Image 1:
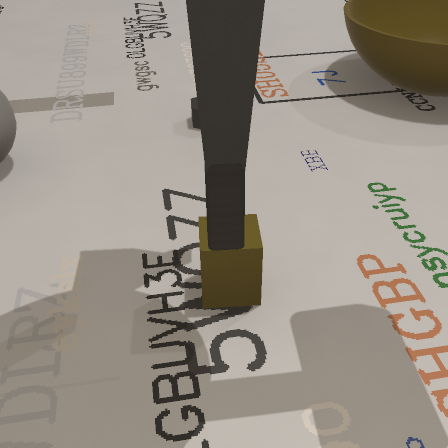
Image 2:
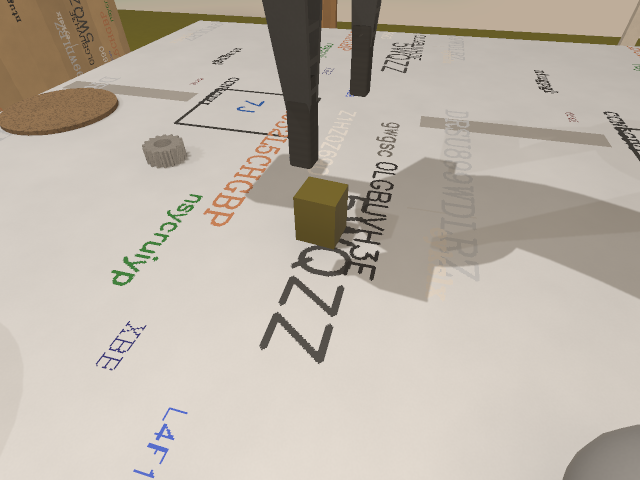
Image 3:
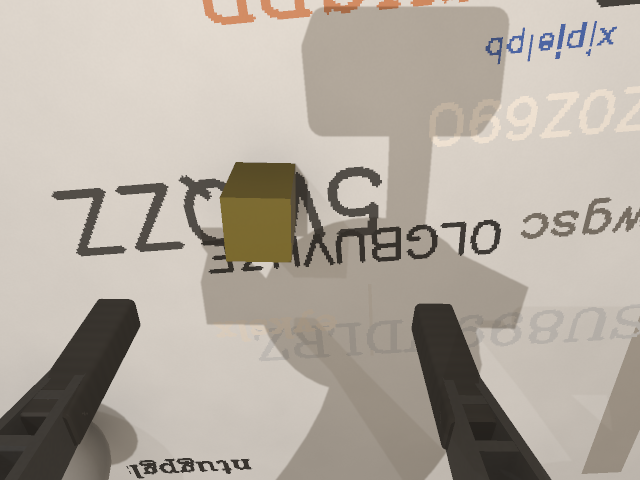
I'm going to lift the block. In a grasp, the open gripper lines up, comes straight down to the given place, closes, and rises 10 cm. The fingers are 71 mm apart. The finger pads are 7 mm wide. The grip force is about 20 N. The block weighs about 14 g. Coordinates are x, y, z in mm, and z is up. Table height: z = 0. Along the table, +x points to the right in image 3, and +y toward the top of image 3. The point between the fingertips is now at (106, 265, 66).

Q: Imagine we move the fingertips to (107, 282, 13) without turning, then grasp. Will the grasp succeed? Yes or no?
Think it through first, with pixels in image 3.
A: Open fingertips: (187, 171) and (395, 175)
Their height above the table: 13 mm
Way in: clear.
The fingers overlap it by 17 mm from their tips.
They only catch its edge, so the first finger pushes it aside.
Answer: No

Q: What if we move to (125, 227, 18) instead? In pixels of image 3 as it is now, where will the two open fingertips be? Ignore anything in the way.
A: (249, 307) and (429, 310)

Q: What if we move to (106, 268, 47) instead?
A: (158, 264) and (402, 268)

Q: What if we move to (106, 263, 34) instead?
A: (174, 251) and (394, 255)

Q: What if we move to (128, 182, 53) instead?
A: (254, 460) and (441, 462)

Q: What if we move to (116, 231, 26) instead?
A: (221, 314) and (410, 317)

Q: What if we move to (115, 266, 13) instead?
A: (216, 213) and (412, 216)
